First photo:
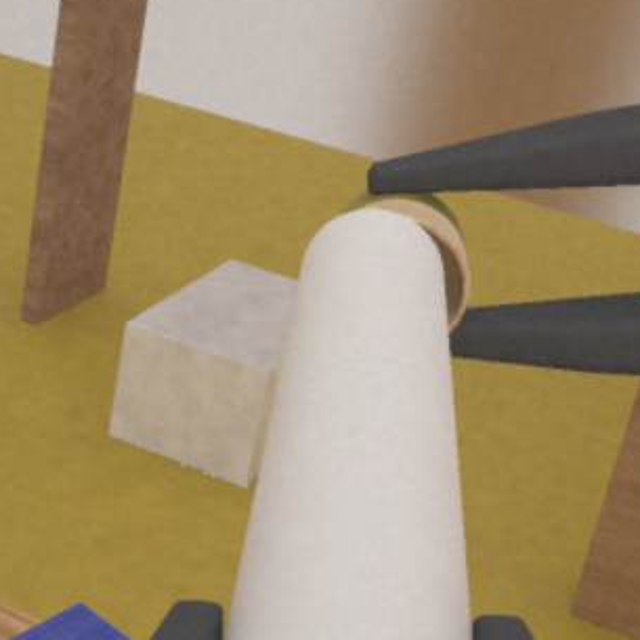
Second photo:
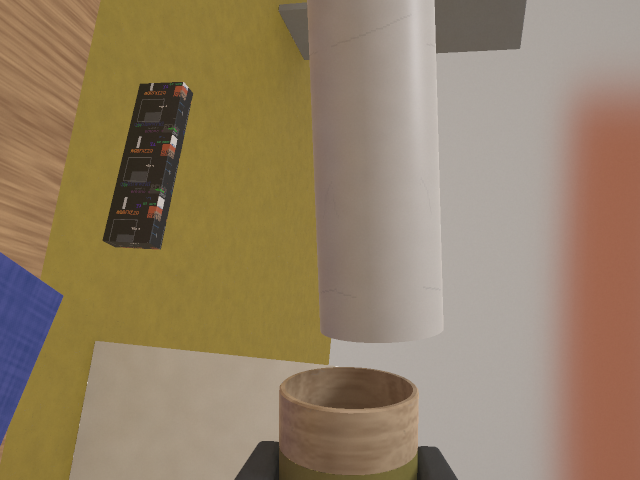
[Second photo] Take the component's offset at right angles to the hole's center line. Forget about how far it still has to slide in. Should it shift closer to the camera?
Yes
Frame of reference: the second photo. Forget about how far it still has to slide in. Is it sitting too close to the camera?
No
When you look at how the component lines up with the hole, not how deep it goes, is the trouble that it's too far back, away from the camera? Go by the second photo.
Yes
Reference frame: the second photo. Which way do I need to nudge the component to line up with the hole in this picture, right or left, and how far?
Left, 7.3 mm
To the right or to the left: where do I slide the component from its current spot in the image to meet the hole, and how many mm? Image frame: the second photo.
To the left, 7.3 mm
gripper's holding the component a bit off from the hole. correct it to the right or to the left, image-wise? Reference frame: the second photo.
to the left
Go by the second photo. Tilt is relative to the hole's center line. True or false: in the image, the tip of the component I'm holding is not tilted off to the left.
True
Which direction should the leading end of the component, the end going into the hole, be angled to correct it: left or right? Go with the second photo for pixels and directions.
left
